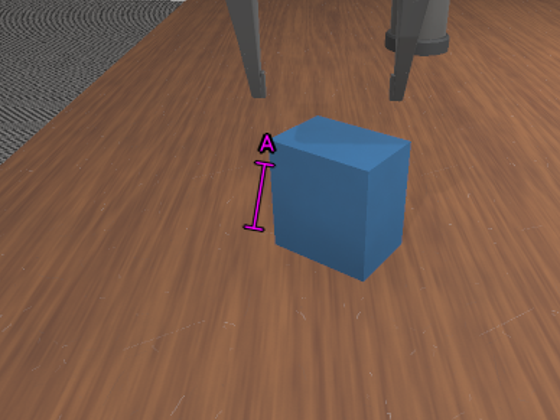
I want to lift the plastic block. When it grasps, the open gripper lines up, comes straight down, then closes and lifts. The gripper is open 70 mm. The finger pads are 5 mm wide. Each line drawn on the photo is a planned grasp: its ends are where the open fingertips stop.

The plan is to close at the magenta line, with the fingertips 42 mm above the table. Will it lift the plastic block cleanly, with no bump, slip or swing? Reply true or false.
false
